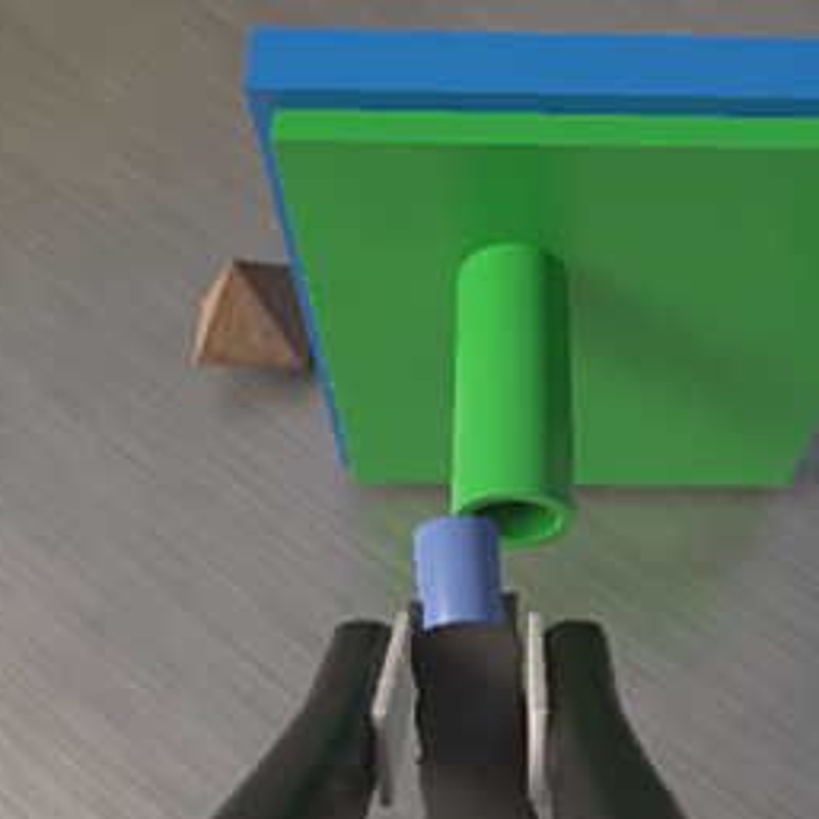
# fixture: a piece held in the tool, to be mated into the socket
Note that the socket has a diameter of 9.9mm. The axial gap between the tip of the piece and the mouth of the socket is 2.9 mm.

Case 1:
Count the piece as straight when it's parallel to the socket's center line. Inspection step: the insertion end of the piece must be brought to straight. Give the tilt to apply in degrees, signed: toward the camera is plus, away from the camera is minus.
-8.8°

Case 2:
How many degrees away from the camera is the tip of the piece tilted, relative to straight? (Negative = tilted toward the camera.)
-8.8°

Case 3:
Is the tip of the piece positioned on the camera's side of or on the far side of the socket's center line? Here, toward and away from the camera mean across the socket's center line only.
camera's side

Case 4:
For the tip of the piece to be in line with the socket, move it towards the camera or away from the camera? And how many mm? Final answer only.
away, 4 mm

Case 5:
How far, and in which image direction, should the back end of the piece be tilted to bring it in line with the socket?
5.5° to the left

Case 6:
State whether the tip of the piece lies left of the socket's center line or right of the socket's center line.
left

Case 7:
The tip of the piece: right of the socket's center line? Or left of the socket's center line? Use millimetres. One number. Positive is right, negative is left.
-6

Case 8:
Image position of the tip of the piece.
(456, 528)

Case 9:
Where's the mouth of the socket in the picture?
(513, 522)

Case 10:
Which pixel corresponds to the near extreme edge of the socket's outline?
(515, 502)

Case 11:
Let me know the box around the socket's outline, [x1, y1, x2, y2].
[470, 502, 557, 541]

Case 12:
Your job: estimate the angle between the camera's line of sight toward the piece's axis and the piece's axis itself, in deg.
72.7 degrees

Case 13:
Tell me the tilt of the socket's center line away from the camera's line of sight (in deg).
63.7 degrees

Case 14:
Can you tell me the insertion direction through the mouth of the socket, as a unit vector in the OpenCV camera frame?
[0.00, -0.92, 0.39]

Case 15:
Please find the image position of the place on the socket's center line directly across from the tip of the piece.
(513, 545)

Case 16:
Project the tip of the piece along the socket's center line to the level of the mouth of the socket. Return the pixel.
(457, 504)

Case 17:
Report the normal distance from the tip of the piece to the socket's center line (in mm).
8 mm
